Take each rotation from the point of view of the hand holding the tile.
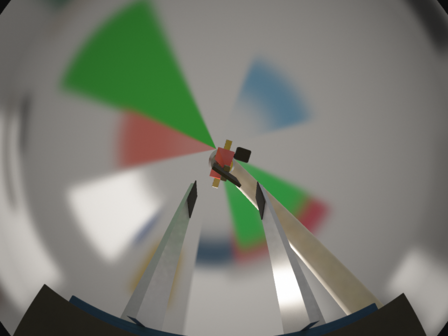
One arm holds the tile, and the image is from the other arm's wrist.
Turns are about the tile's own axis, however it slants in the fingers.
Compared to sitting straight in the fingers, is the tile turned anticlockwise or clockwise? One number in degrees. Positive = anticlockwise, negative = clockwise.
+18
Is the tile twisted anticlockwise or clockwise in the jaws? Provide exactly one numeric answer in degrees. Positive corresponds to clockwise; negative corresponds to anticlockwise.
-18
